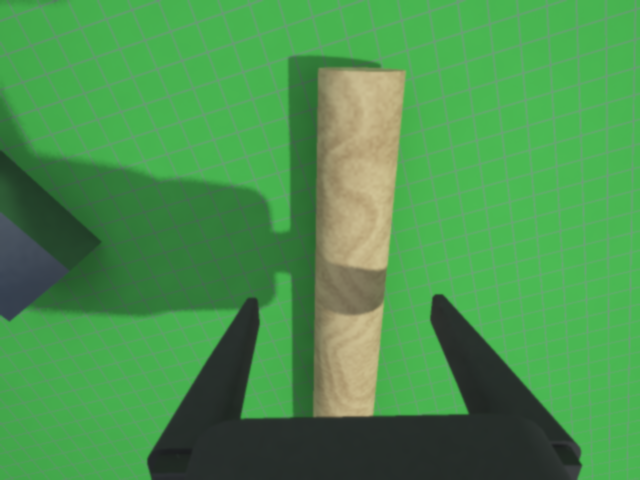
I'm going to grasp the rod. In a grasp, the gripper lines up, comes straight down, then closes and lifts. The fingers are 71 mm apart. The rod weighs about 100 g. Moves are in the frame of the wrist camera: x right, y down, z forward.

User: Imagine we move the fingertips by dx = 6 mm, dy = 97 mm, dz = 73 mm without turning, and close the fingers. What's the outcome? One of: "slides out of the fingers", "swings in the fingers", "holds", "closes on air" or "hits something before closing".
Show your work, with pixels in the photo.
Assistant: Open fingertips: (287, 455) and (409, 453)
Their height above the table: 9 mm
Way in: clear.
The fingers overlap it by 22 mm from their tips.
Width at the pads: 30 mm
Once gripped, the pads press on it head-on.
Weight: about 100 g
Center of mass: (348, 314), 104 mm horizontally from the middle of where it's gripped
The pads can hold that.
Answer: holds
